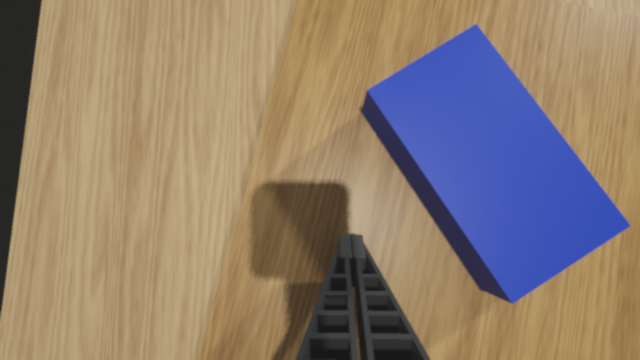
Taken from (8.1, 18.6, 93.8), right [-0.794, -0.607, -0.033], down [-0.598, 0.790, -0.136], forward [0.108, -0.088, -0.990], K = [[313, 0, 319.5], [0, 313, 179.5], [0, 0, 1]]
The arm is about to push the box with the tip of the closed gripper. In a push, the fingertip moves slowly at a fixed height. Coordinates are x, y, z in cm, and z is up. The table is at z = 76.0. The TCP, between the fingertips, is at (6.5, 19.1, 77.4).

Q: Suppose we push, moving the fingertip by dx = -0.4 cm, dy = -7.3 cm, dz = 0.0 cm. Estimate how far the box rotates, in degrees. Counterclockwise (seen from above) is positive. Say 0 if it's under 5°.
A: -22
